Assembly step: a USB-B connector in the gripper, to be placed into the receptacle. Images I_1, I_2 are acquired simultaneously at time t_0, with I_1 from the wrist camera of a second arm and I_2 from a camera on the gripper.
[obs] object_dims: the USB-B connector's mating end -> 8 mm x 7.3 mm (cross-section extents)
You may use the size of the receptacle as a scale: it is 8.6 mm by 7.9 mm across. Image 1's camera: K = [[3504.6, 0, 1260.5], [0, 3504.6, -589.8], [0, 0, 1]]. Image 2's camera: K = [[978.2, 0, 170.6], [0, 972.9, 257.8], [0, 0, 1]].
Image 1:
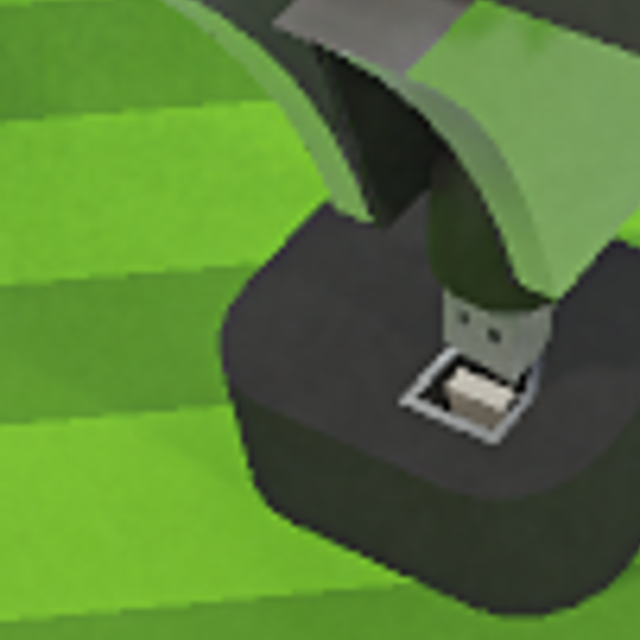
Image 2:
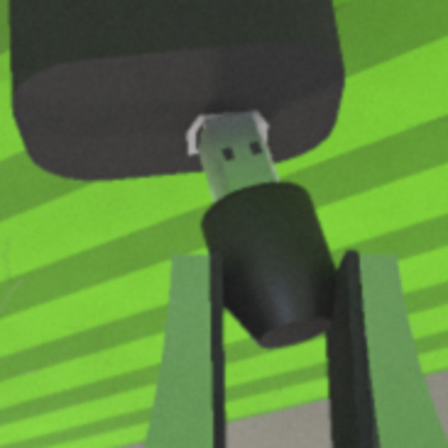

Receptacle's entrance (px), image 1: (480, 383)
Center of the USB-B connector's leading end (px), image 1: (502, 338)
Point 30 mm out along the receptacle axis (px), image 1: (435, 161)
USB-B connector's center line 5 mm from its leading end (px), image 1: (504, 304)
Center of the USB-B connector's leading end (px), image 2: (228, 129)
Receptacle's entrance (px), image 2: (227, 132)
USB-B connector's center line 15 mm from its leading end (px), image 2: (260, 229)
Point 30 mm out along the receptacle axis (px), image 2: (253, 344)
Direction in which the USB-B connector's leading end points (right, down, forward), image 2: [-0.24, -0.88, 0.42]
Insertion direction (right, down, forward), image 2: [-0.08, -0.92, 0.38]
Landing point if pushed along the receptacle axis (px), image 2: (226, 116)
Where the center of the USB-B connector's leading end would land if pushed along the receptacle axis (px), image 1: (505, 351)

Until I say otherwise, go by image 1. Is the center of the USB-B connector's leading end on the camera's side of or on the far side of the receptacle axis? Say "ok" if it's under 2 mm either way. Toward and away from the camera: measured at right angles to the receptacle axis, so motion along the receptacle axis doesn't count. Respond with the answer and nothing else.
Far side

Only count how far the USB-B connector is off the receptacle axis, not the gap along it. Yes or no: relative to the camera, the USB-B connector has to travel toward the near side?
Yes

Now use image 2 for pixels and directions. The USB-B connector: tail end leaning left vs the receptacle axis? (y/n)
No

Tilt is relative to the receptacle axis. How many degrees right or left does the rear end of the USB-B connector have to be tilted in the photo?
9° left.
